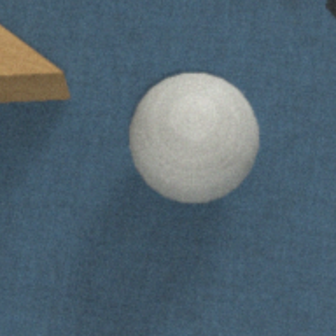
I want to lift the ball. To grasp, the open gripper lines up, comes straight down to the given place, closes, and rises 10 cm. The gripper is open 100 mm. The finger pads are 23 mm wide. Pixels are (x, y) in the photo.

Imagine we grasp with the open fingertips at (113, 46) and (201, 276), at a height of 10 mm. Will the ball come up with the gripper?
Yes
